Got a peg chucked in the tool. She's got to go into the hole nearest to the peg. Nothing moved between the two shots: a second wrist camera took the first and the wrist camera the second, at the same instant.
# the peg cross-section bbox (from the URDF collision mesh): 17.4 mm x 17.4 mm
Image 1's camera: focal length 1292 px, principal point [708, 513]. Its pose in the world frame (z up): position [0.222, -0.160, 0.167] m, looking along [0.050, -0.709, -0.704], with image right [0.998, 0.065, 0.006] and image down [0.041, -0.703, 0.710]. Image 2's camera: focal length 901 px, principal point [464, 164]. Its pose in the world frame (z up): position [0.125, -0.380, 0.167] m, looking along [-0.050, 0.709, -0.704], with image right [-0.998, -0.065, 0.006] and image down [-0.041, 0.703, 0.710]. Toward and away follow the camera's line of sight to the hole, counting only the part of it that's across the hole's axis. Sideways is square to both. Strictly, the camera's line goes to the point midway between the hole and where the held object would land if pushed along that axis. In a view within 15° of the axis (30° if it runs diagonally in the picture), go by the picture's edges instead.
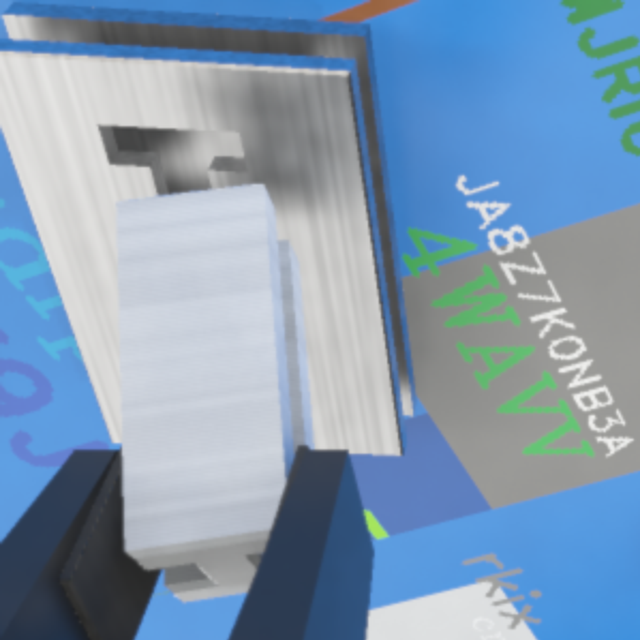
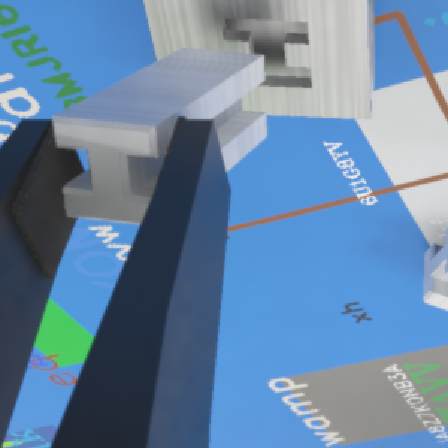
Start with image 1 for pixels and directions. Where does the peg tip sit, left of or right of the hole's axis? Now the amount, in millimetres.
Right, 5 mm
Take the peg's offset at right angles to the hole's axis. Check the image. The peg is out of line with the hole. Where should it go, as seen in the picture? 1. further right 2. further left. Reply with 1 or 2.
2
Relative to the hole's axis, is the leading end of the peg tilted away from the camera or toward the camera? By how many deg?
Toward, 14°
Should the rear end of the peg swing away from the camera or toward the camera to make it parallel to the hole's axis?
Toward
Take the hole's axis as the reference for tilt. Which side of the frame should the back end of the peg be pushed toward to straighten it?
Left
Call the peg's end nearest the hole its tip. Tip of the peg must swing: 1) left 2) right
2
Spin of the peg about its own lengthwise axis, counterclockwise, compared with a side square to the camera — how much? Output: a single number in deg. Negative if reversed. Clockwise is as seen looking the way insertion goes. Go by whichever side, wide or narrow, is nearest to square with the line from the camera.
+15
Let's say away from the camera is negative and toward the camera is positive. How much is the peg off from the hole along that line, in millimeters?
+5 mm
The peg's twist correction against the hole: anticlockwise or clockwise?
The twist correction is clockwise.
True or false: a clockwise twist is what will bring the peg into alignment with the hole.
True
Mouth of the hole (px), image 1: [183, 189]
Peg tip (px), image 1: [212, 228]
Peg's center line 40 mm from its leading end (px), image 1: [228, 518]
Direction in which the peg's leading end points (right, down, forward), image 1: [-0.18, -0.92, 0.35]
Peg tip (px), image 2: [227, 91]
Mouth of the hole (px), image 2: [267, 54]
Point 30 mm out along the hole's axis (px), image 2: [244, 152]
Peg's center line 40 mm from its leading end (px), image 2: [127, 159]
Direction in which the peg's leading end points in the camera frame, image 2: [0.17, -0.36, 0.92]
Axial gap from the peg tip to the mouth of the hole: 11 mm
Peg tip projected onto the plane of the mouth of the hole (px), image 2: [236, 58]
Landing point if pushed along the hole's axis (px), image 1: [234, 182]
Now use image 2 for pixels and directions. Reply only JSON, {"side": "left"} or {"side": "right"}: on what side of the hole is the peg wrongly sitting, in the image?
{"side": "left"}
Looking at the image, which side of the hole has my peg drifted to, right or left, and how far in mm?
Left, 6 mm
